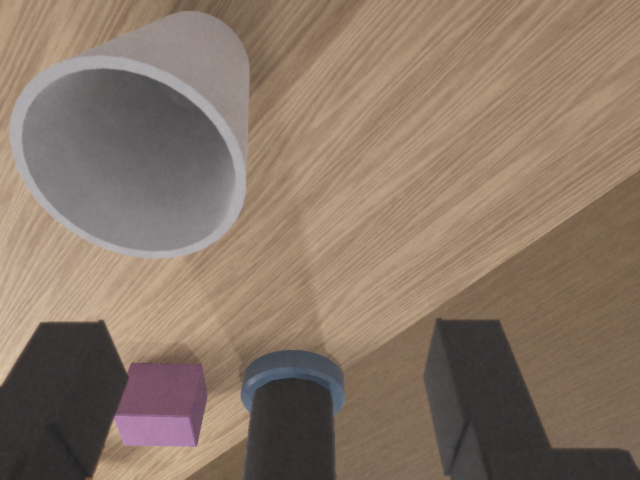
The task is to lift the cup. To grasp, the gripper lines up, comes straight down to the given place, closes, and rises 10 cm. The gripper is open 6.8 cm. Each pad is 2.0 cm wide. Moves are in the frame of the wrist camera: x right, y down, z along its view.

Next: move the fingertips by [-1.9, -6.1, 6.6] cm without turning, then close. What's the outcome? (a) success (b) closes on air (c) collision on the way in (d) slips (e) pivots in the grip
a

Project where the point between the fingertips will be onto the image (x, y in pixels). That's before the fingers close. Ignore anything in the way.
[239, 138]

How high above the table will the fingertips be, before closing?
8.9 cm

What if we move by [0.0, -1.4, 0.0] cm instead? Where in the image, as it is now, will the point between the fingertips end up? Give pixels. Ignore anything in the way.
[273, 284]

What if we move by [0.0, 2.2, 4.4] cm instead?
[287, 385]
